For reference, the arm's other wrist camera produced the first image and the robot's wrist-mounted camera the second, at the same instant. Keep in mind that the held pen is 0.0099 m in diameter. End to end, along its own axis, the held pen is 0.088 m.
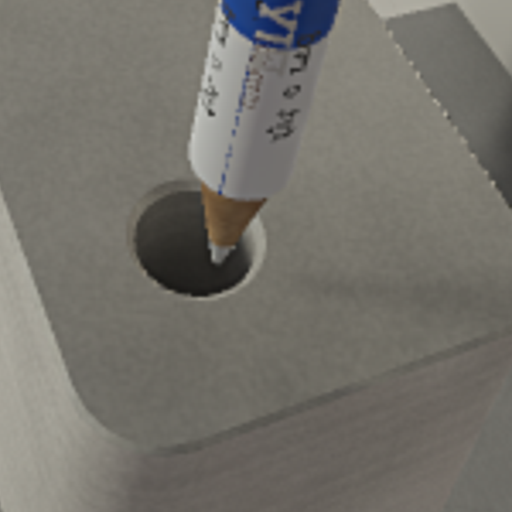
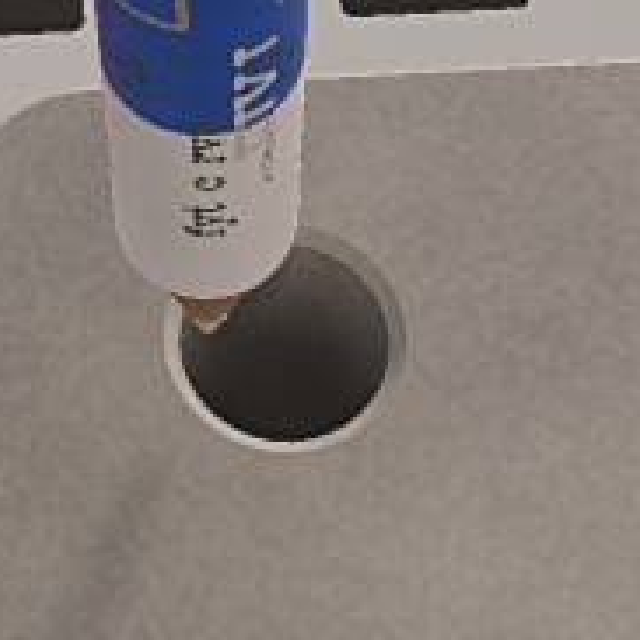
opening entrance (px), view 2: (284, 335)
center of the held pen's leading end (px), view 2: (208, 324)
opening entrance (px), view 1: (196, 236)
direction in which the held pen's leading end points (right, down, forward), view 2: [0.07, 0.55, 0.83]
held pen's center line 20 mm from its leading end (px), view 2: (205, 182)
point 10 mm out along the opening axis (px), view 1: (209, 174)
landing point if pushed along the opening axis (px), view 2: (208, 339)
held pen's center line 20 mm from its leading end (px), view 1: (248, 128)
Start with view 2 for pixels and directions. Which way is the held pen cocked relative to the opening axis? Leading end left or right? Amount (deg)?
0°
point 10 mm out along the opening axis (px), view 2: (287, 269)
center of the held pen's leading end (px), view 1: (217, 259)
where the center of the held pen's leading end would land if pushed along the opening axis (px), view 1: (214, 273)
